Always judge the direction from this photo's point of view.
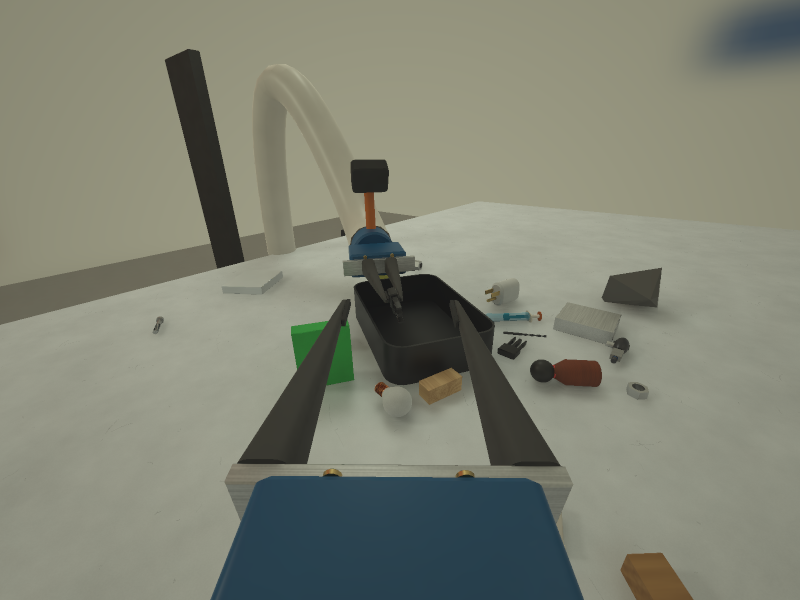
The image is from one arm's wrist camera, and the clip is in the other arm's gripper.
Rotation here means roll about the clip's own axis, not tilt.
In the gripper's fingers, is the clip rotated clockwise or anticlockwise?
anticlockwise
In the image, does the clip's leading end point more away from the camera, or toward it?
toward
